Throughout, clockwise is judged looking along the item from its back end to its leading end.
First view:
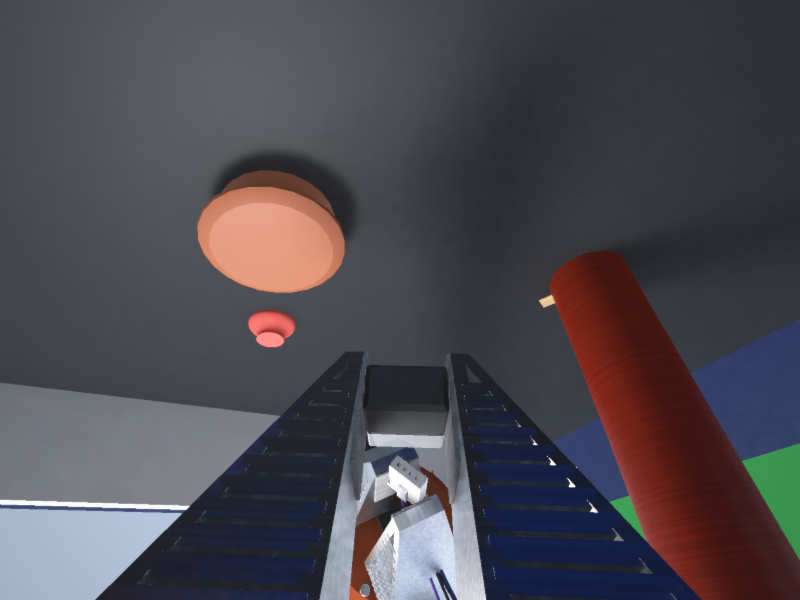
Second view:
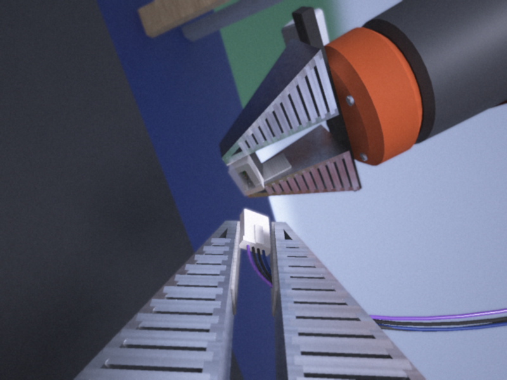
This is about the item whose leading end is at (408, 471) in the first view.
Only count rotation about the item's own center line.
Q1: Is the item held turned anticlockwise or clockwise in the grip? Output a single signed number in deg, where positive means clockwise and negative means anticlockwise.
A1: +28

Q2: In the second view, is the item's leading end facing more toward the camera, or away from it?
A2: away
